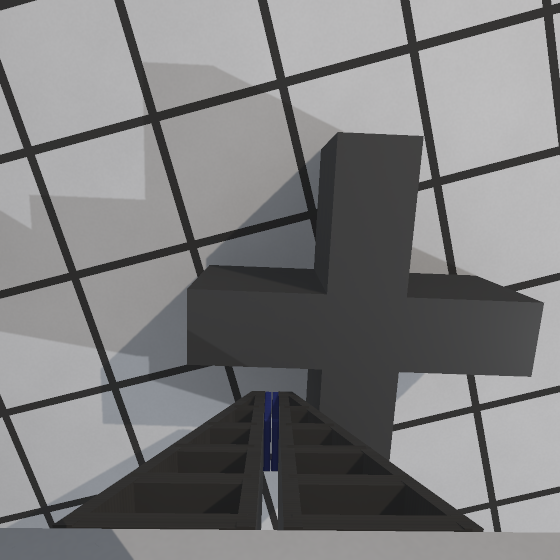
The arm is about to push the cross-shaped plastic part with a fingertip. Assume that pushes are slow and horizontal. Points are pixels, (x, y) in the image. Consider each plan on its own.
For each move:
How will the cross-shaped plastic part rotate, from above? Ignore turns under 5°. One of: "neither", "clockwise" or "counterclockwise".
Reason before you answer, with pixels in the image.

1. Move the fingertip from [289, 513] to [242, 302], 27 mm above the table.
Center of mass: [350, 314]
Looking along the push, its line passes 27 mm left of the center of mass.
Pushing on the left turns it clockwise.
Answer: clockwise

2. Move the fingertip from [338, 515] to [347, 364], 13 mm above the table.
Center of mass: [350, 314]
Looking along the push, its line passes 1 mm right of the center of mass.
That leaves almost no lever to turn it.
Answer: neither

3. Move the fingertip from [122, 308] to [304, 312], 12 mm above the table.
Center of mass: [350, 314]
Looking along the push, its line passes 1 mm right of the center of mass.
That leaves almost no lever to turn it.
Answer: neither

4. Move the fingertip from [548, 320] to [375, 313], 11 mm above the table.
Center of mass: [350, 314]
Looking along the push, its line passes 1 mm left of the center of mass.
That leaves almost no lever to turn it.
Answer: neither

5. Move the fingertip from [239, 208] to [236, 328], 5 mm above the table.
Center of mass: [350, 314]
Looking along the push, its line passes 32 mm right of the center of mass.
Pushing on the right turns it counterclockwise.
Answer: counterclockwise

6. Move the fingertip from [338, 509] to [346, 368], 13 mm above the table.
Center of mass: [350, 314]
Looking along the push, its line passes 1 mm right of the center of mass.
That leaves almost no lever to turn it.
Answer: neither
